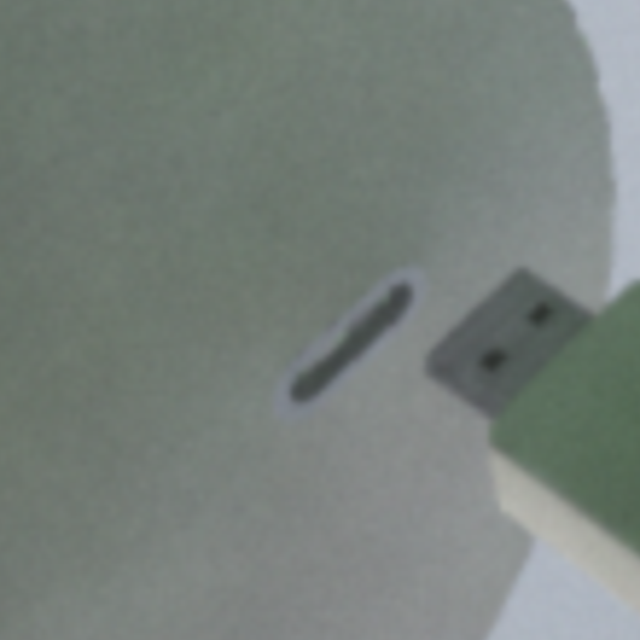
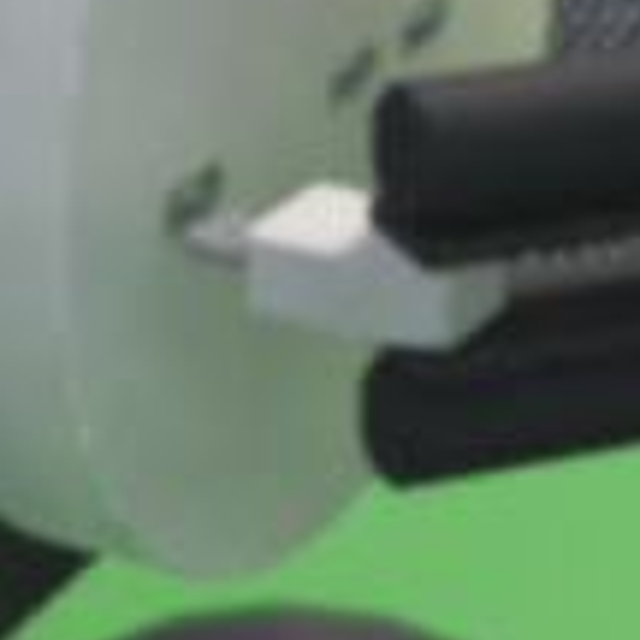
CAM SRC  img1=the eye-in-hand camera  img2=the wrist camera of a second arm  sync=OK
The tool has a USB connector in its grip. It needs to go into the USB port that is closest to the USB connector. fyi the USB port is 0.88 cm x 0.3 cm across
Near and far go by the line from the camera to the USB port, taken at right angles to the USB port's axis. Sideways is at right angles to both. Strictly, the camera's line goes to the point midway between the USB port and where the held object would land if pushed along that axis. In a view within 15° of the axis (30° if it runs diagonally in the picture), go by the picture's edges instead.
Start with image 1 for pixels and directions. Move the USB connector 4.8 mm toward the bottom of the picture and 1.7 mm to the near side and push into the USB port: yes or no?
No. Swing the USB connector's rear end 2° to the near side, pivoting on its leading end. Twist it 3° counterclockwise, as seen from its rear end. Then make that move, and guide it straight in.
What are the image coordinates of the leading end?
[475, 319]
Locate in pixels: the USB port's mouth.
[352, 341]
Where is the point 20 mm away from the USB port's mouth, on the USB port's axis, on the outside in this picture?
[622, 550]
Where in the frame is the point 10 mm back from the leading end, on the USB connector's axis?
[611, 414]
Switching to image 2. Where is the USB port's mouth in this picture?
[193, 199]
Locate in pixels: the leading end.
[209, 231]
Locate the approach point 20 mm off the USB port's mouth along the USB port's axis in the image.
[402, 249]
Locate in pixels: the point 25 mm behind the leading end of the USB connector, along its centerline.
[474, 291]
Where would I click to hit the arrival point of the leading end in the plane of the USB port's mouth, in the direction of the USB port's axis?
[163, 220]
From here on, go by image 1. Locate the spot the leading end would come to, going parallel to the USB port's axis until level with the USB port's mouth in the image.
[421, 280]
